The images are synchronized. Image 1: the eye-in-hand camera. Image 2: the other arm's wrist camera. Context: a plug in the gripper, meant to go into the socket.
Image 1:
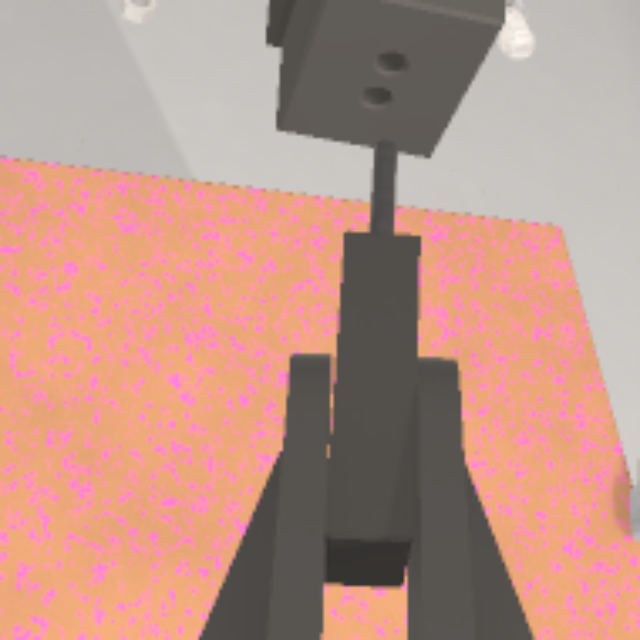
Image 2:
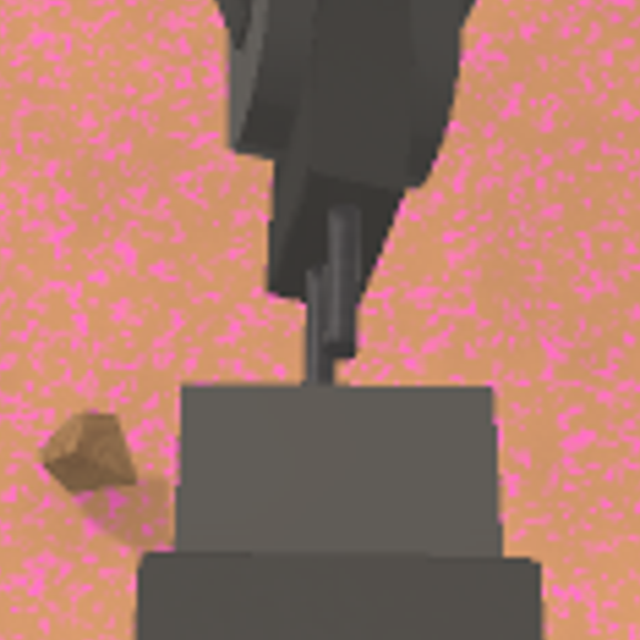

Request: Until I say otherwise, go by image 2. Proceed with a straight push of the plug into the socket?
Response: Not yet. Roll the plug 14 deg clockwise, as seen from its rear end. Then push it straight in.
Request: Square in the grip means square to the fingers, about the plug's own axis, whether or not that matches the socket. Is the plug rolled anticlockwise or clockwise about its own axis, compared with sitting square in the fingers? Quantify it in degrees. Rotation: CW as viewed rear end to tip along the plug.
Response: 0 deg
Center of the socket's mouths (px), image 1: (383, 81)
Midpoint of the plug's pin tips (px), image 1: (384, 164)
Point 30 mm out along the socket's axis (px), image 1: (379, 374)
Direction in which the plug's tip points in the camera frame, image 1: [0.04, -0.84, 0.55]
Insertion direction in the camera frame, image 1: [0.02, -0.84, 0.54]
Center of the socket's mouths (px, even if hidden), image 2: (332, 507)
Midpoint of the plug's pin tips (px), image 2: (328, 379)
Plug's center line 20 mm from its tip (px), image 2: (338, 139)
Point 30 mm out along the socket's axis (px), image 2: (332, 133)
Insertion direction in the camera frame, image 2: [-0.01, 0.85, -0.53]
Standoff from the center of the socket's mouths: 9 mm
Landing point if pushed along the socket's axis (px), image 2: (328, 507)
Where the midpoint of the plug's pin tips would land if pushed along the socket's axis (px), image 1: (385, 82)
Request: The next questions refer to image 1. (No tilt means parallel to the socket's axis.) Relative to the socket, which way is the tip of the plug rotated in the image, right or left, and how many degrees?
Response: Right, 2 degrees
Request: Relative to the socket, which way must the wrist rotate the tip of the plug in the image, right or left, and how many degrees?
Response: Left, 2 degrees
